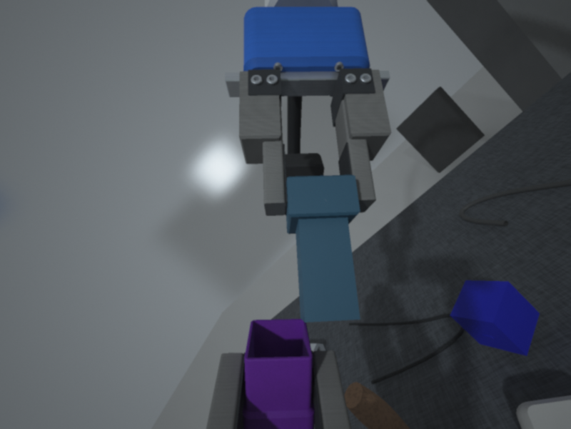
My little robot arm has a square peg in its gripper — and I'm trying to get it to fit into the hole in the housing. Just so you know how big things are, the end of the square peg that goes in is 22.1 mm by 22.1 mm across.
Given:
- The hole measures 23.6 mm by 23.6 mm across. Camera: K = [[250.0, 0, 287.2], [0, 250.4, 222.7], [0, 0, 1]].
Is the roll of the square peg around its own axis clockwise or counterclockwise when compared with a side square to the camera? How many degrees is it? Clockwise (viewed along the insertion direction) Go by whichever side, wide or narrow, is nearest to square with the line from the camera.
9.9 degrees counterclockwise
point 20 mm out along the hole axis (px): (278, 293)
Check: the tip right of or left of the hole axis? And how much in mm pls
21.1 mm right
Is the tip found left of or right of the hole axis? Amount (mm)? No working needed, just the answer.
21.1 mm right
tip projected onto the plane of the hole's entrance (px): (327, 330)
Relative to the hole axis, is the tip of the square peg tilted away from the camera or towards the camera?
towards
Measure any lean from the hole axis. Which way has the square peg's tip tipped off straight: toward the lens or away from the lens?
Toward the lens, by 29.0°.
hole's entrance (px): (278, 336)
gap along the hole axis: 5.9 mm
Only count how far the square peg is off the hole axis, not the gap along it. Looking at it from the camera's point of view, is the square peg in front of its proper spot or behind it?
behind
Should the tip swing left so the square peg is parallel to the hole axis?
yes
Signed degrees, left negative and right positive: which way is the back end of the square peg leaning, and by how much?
-4.9°
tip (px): (327, 318)
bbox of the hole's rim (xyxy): [247, 319, 309, 358]
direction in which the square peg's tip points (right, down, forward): [0.05, 0.96, -0.29]
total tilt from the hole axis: 29.4 degrees
